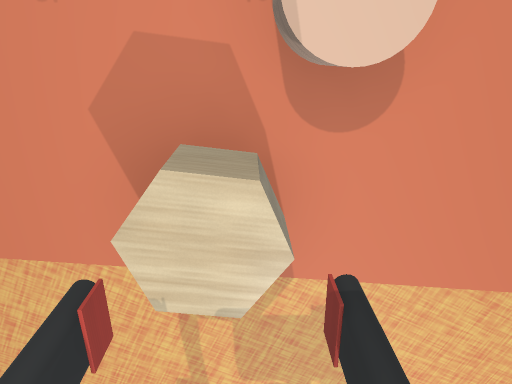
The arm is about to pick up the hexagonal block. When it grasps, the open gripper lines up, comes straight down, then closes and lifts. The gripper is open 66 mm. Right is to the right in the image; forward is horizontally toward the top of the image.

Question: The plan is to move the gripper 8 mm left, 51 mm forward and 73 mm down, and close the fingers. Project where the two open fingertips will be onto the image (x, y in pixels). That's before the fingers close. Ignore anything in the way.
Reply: (134, 106) and (282, 105)

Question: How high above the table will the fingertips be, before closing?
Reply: 13 mm

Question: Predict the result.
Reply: The fingers miss it, and close on air.

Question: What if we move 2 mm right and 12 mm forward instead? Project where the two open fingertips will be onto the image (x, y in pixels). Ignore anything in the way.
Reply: (111, 275) and (336, 270)

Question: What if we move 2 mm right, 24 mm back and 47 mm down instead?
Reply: (160, 282) and (305, 279)
